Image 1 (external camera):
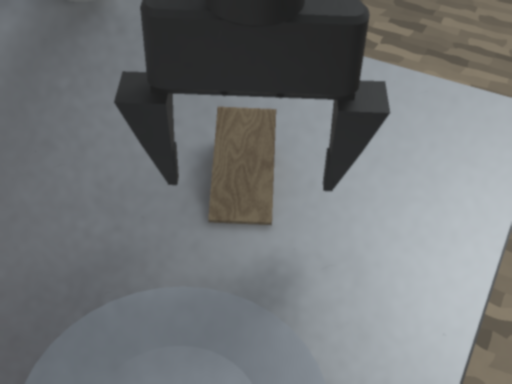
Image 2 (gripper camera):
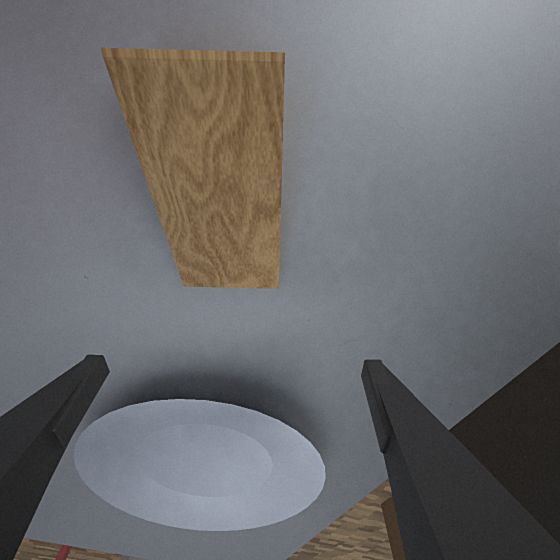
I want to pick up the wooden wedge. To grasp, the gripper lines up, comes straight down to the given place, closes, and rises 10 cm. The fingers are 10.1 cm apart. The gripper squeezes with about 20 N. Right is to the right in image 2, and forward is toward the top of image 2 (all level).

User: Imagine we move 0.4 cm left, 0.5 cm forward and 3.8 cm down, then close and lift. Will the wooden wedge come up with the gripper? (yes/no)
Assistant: no

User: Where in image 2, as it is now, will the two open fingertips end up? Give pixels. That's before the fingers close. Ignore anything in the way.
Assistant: (132, 297) and (338, 301)

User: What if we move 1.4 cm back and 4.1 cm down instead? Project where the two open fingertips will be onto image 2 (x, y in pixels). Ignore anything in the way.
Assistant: (150, 323) and (342, 326)

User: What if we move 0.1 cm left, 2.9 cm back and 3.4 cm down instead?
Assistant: (149, 353) and (339, 356)
